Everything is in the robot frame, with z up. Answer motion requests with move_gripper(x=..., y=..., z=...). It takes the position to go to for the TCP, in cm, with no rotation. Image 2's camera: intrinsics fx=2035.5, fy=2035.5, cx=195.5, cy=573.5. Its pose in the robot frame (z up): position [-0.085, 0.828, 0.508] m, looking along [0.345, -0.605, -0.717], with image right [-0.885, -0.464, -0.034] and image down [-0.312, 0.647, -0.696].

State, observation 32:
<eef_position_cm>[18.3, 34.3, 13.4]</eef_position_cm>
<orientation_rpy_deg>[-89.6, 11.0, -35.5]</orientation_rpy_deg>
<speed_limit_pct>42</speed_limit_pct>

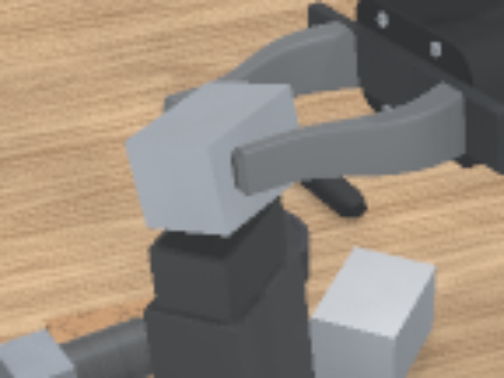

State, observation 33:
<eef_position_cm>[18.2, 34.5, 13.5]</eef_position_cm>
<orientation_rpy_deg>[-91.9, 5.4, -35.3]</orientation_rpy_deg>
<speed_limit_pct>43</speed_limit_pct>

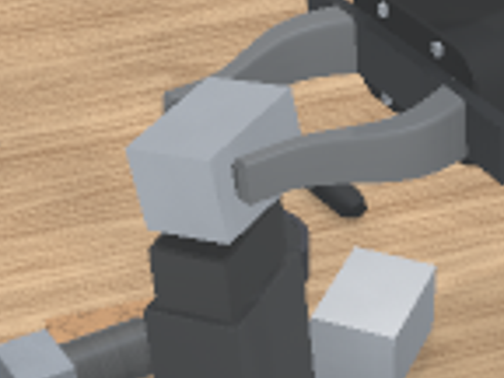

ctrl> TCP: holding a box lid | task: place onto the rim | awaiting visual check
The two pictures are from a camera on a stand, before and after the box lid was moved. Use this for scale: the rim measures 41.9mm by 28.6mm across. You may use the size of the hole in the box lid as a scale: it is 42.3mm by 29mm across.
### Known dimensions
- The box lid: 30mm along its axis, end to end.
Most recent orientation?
[-91.9, 5.4, -35.3]
